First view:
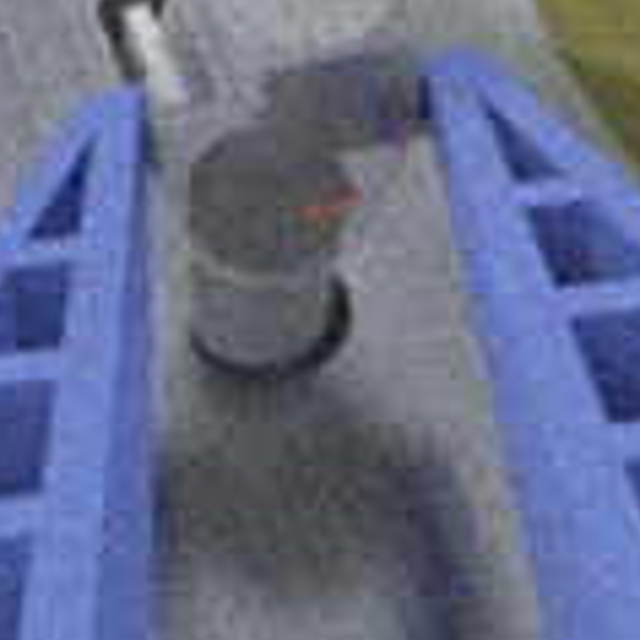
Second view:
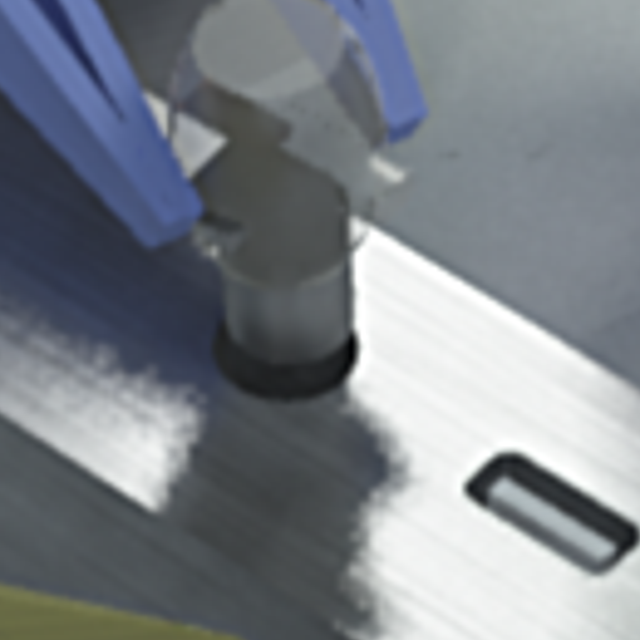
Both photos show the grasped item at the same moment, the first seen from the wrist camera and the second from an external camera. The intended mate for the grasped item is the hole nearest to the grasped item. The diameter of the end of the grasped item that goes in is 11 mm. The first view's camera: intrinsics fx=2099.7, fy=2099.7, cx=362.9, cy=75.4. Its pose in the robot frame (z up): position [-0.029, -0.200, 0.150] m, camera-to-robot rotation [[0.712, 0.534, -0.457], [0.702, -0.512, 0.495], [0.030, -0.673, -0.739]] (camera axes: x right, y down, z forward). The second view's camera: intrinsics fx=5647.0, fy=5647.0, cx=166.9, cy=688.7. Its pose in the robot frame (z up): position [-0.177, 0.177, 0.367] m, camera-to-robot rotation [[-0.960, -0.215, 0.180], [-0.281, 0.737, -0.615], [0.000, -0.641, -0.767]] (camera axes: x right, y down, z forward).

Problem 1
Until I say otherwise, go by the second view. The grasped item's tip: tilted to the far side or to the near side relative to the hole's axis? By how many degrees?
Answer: Far side, 3.4°
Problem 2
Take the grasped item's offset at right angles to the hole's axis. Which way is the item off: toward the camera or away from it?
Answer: Away from the camera, 1.5 mm.
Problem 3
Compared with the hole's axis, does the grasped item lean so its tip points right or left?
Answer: Right
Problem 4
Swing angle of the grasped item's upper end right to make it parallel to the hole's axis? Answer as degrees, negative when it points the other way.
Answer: 4.0
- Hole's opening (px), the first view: [268, 311]
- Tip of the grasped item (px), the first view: [253, 305]
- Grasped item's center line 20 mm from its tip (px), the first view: [278, 123]
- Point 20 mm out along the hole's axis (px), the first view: [267, 135]
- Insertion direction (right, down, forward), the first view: [-0.03, 0.67, 0.74]
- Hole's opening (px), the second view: [286, 347]
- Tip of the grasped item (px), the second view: [292, 317]
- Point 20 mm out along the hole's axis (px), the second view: [290, 177]
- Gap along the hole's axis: 2.2 mm
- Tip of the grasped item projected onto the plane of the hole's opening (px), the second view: [291, 335]
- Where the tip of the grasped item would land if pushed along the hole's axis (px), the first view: [253, 323]
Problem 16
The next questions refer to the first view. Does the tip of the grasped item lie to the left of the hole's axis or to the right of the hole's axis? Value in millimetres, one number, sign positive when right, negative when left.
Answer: -1.1
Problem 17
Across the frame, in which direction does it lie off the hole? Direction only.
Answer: left
